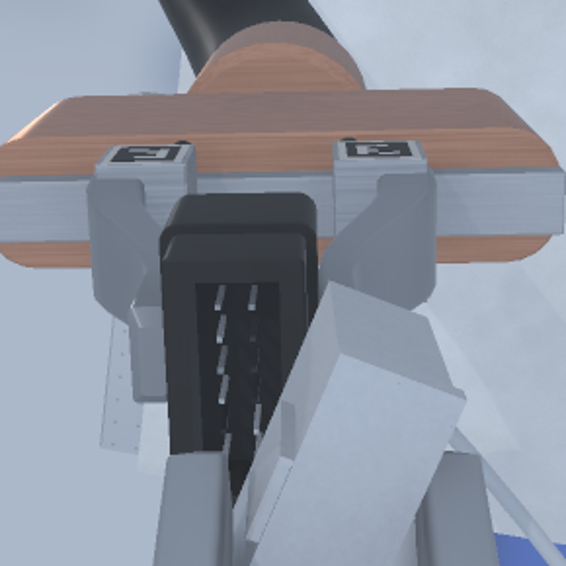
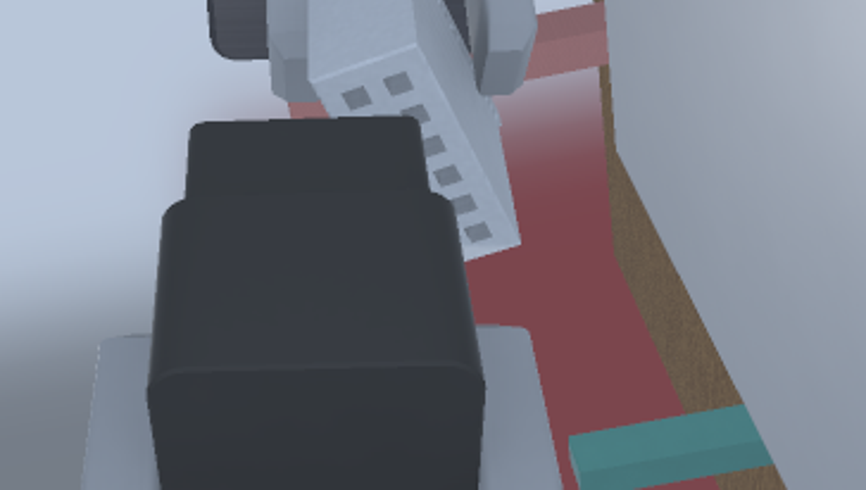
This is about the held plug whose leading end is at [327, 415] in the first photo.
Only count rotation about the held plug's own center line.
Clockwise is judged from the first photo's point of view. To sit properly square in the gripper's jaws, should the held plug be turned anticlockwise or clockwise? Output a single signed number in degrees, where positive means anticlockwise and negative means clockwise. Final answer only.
23
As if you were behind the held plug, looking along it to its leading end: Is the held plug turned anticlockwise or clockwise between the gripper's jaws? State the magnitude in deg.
Clockwise, 23°
